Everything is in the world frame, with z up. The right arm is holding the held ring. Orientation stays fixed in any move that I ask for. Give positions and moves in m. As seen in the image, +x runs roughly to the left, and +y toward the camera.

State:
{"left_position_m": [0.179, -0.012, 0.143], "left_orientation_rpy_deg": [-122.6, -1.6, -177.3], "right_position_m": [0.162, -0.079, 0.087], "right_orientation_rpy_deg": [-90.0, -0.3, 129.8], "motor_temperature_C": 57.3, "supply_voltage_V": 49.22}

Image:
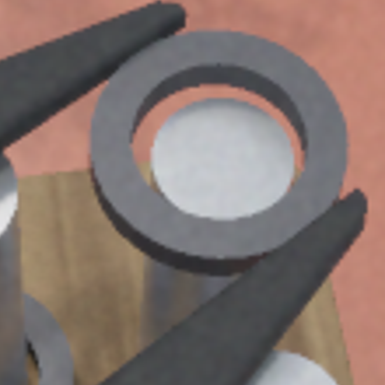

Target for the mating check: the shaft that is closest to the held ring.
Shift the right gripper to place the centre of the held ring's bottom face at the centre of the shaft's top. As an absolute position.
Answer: [0.161, -0.080, 0.086]
